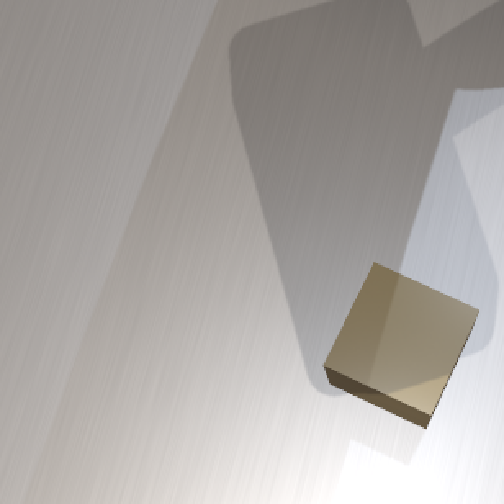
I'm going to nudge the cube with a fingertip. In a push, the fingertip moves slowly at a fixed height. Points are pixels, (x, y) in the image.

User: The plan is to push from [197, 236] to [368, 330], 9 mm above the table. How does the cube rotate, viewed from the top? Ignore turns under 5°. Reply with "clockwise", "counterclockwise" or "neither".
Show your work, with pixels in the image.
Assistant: In the image, it goes mostly right.
The center of mass is at [401, 348]. Projected to the push's height, it's at [400, 352].
The push's line passes through the center of mass.
Pushing right, through the center of mass, slides it with almost no turn.
Answer: neither
